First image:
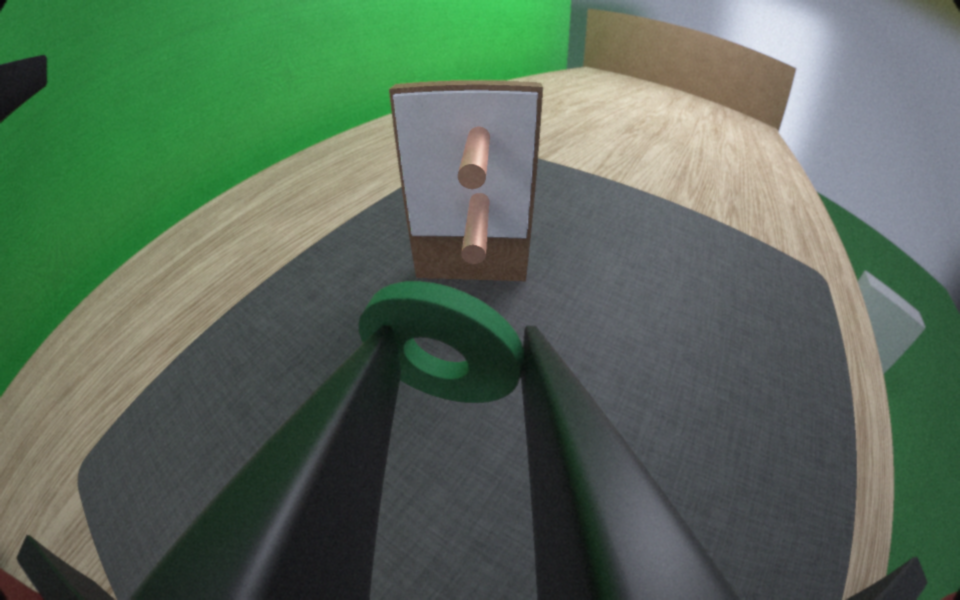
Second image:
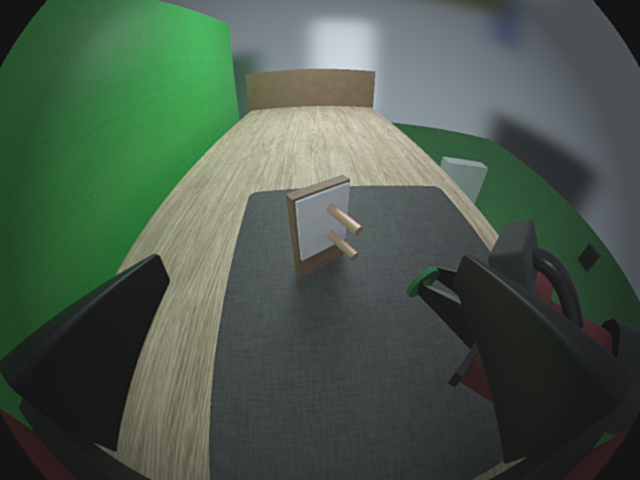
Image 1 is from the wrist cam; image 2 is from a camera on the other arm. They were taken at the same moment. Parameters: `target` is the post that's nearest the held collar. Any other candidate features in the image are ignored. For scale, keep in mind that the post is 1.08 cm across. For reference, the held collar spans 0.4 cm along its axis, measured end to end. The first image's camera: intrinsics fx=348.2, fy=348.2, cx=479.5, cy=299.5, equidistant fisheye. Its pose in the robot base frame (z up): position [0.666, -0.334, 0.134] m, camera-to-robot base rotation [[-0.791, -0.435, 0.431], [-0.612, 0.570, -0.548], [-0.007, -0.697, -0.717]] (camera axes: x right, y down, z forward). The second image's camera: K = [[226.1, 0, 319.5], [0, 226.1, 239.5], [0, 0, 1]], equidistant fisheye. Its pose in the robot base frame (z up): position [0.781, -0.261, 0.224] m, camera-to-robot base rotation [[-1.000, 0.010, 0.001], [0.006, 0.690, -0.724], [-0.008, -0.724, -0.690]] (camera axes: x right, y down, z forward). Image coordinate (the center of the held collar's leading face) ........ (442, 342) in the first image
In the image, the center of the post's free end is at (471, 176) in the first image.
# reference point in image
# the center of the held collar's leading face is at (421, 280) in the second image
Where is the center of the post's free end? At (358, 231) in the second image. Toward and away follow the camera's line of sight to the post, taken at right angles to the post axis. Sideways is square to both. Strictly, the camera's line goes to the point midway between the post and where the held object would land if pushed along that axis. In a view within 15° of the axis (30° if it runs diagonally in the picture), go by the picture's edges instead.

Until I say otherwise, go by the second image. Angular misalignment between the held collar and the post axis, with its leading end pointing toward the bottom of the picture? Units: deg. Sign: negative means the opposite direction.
-9
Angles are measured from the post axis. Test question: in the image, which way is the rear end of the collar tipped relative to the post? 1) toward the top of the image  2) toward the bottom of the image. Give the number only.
2
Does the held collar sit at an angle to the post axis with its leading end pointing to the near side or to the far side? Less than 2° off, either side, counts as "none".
Far side
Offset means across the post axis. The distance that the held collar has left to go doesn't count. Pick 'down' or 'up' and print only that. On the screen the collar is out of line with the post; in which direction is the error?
up
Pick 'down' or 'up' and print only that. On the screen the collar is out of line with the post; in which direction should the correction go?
down
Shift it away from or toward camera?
Away
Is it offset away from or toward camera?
Toward
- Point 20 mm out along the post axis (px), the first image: (467, 202)
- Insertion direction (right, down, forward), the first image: [0.06, -0.72, 0.70]
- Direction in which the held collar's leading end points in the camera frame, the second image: [-0.39, -0.64, 0.66]
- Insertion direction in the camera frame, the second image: [-0.57, -0.56, 0.60]
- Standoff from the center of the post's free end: 79.4 mm
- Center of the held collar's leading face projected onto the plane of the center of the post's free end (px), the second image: (359, 228)
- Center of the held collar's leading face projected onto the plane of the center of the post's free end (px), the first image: (472, 169)
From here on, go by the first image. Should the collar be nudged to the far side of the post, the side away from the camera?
Yes
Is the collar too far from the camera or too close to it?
Too close to the camera, by 3.1 mm.
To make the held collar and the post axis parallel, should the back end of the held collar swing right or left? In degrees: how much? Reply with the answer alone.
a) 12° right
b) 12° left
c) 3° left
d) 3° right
a
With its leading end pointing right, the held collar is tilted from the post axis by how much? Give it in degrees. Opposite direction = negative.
12
